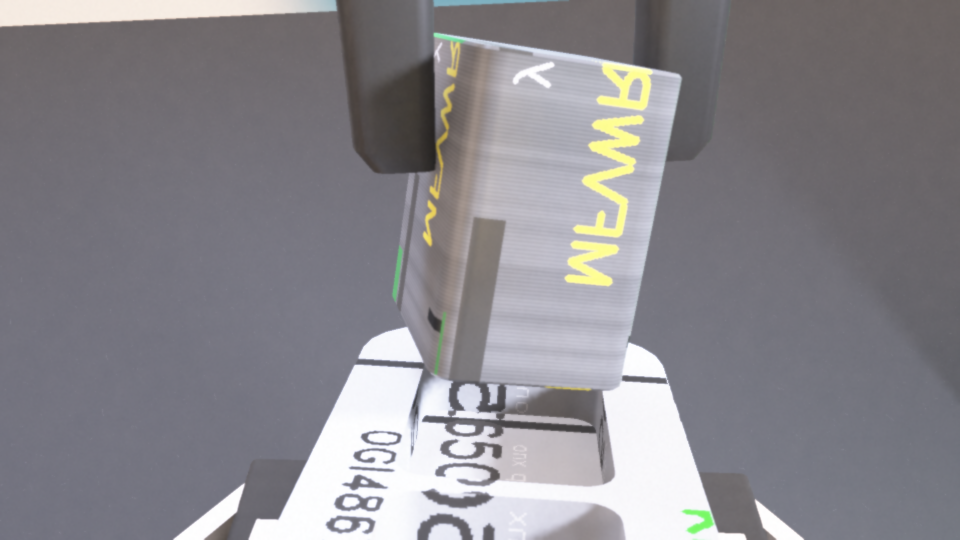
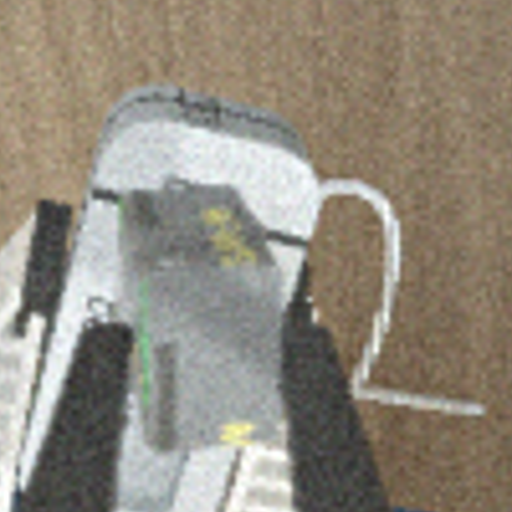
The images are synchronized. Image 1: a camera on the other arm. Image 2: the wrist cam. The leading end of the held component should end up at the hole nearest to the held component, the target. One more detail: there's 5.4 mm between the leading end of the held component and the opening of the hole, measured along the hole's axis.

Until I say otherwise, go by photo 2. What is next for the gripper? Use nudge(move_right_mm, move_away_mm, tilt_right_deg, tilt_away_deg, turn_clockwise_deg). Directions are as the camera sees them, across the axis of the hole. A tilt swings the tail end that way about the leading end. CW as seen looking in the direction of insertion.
nudge(0.1, 4.5, -7, 0, 16)
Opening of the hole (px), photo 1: (508, 413)
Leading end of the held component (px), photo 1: (496, 337)
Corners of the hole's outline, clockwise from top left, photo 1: (426, 356), (598, 367), (618, 489), (390, 473)
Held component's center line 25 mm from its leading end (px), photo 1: (542, 56)
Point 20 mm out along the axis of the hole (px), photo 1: (521, 187)
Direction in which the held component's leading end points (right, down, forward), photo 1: [-0.15, 0.96, 0.24]
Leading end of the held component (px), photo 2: (180, 270)
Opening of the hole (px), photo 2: (182, 283)
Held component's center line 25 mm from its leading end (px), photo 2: (212, 360)
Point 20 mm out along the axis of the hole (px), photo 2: (187, 354)
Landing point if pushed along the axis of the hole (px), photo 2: (179, 253)
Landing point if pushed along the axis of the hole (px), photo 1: (493, 393)
